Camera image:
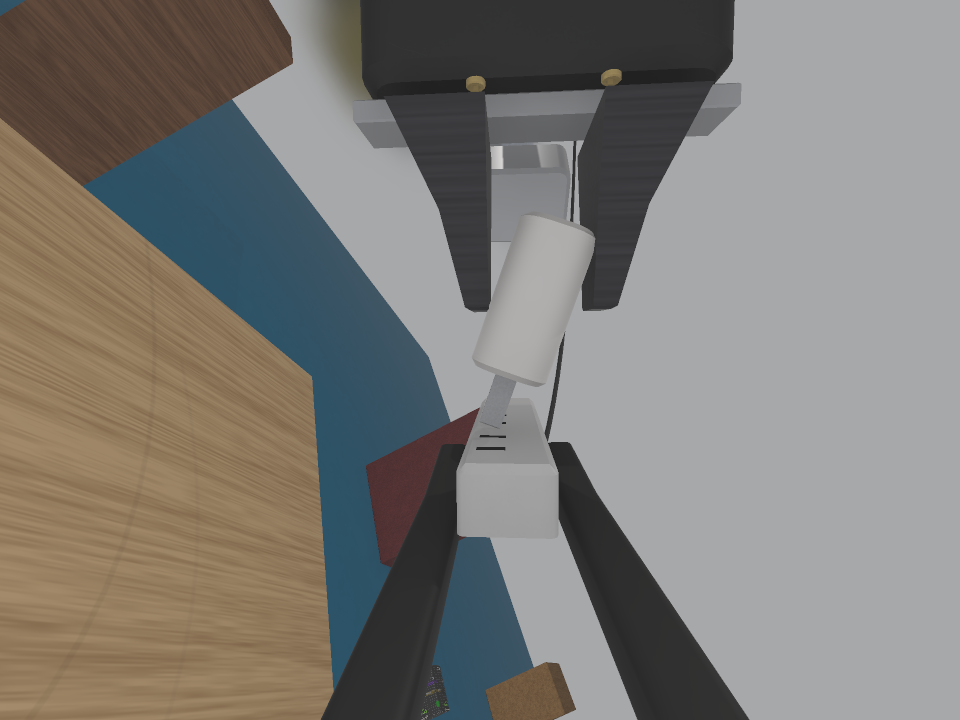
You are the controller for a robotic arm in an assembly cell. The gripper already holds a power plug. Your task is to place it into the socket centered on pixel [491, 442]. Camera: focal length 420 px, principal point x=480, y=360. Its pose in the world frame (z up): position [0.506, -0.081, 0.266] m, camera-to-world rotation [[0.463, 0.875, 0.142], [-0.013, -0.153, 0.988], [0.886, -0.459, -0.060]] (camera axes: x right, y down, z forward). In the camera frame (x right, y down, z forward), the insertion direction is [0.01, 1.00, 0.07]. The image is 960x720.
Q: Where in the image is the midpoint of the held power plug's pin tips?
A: x=490, y=420
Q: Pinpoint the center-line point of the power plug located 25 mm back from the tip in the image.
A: x=517, y=342
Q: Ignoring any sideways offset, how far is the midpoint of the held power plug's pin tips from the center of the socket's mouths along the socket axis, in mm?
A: 3.5 mm
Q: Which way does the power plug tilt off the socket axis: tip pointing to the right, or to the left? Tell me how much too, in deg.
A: left, 19°
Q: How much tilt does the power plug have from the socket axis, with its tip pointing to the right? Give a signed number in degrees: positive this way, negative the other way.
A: -19
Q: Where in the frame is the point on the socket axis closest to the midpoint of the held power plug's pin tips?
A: x=491, y=429
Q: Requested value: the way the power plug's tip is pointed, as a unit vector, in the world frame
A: [0.69, -0.05, -0.73]
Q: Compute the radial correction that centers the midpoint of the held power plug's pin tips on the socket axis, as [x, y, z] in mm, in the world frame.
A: [-1.0, -11.9, 0.4]
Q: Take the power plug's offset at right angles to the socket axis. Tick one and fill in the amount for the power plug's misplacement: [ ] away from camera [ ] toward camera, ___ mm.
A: Away from camera, 11.9 mm
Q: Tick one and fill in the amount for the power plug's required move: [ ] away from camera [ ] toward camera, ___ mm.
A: Toward camera, 11.9 mm
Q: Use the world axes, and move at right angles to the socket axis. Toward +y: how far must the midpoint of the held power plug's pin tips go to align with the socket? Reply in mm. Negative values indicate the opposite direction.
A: -11.9
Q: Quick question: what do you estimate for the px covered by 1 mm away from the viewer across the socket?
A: 1.0
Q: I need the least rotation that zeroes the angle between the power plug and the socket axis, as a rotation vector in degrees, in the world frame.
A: [-2, -19, -1]
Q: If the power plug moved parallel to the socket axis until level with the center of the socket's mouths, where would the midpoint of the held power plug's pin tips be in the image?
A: x=490, y=431
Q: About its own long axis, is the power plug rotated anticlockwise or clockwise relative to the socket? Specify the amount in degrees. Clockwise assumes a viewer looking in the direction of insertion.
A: 0°
